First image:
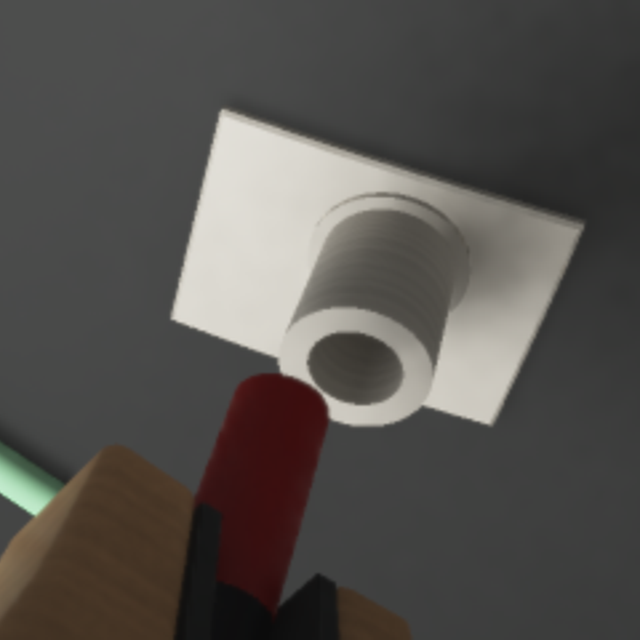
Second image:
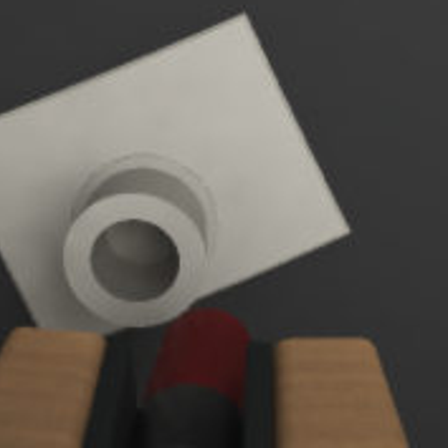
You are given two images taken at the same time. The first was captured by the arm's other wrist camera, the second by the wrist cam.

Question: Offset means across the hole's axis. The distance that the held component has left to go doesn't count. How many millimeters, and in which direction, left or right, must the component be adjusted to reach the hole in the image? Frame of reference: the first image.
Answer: 6.5 mm, right
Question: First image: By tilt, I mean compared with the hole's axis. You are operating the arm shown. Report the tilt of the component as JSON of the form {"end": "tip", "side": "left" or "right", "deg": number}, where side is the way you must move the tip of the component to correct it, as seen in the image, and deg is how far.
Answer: {"end": "tip", "side": "right", "deg": 3}
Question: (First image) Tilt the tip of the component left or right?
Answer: Right
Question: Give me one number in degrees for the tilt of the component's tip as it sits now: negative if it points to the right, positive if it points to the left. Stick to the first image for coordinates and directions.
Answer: +3°
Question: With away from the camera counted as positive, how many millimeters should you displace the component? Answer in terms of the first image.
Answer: 9.4 mm
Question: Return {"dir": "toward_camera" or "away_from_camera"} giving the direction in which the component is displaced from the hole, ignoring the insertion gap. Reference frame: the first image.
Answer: {"dir": "toward_camera"}
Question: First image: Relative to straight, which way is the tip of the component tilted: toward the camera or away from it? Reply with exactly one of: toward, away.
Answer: toward
